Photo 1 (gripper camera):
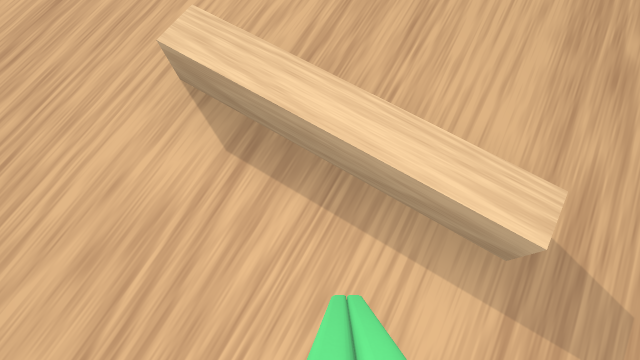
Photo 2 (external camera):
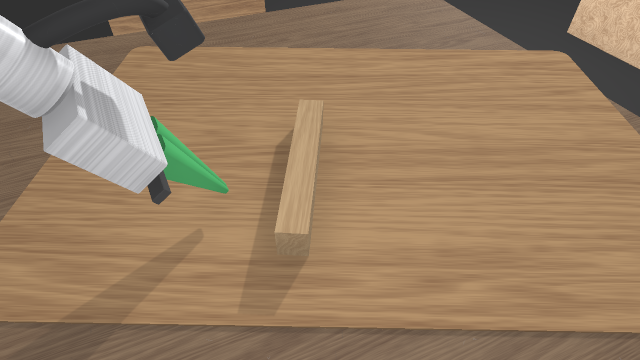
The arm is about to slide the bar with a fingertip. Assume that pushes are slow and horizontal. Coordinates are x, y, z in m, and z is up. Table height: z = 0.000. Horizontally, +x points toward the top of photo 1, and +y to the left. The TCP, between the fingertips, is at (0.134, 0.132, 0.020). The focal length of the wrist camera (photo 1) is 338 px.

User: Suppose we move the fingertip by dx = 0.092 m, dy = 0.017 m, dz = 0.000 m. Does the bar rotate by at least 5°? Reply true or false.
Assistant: true

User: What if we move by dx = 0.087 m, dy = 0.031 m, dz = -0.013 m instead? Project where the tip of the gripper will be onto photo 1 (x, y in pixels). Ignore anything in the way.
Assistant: (278, 118)

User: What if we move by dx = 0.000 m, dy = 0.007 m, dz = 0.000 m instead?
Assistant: (329, 299)

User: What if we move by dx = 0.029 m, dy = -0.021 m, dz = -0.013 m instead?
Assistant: (389, 230)
